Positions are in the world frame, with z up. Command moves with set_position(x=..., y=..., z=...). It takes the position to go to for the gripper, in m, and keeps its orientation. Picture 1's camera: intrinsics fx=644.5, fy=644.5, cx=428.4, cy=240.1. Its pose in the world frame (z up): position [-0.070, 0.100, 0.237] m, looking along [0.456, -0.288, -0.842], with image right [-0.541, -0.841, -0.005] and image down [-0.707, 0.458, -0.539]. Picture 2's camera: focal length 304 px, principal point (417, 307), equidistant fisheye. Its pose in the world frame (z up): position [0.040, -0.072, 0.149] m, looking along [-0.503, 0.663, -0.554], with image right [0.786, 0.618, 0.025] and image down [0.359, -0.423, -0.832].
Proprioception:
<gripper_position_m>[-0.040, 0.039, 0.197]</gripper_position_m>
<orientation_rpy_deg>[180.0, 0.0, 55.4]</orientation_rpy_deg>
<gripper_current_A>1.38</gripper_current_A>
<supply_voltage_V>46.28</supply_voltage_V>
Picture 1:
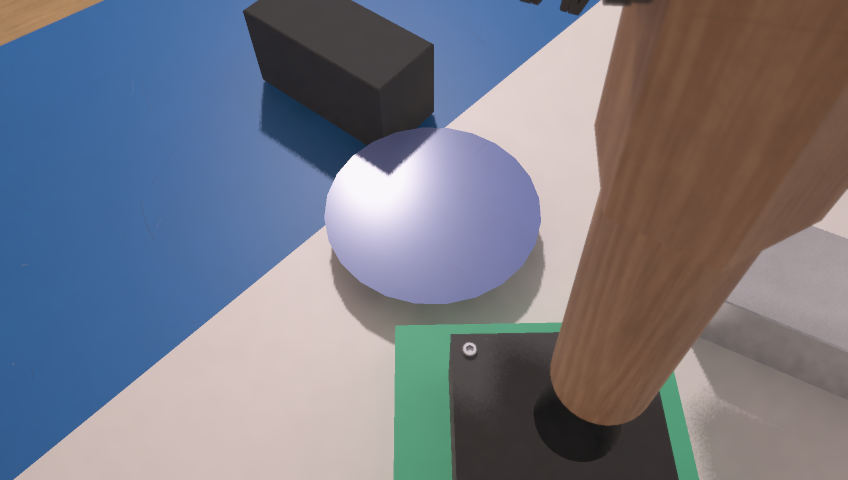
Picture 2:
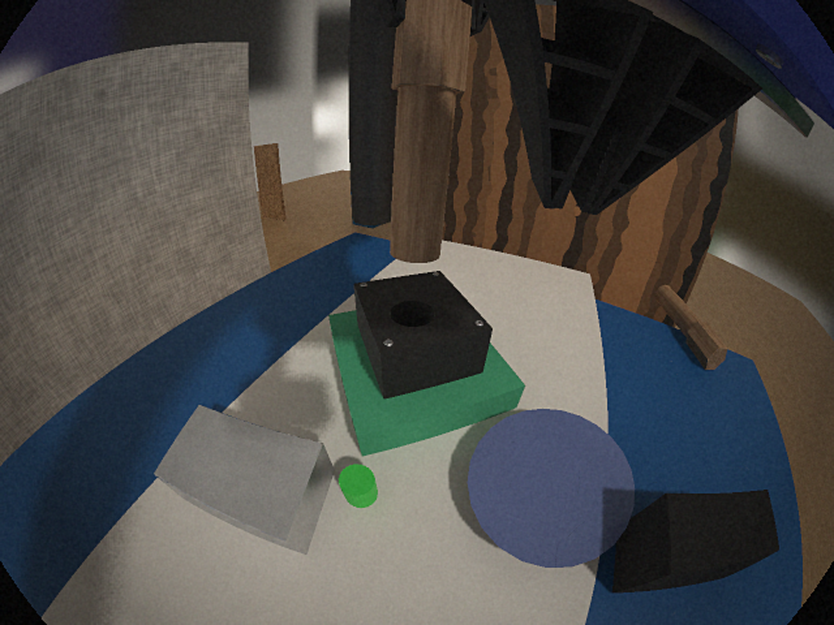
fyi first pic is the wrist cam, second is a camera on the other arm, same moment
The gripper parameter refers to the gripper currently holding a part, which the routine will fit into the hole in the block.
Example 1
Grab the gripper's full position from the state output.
[-0.040, 0.039, 0.197]
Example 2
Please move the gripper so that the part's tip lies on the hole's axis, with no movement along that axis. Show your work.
Now at [-0.040, 0.039, 0.197]
Move by [0.000, -0.001, 0.000]
x: -0.040 + 0.000 = -0.040
y: 0.039 - 0.001 = 0.038
z: 0.197 + 0.000 = 0.197
Final answer: set_position(x=-0.040, y=0.038, z=0.197)
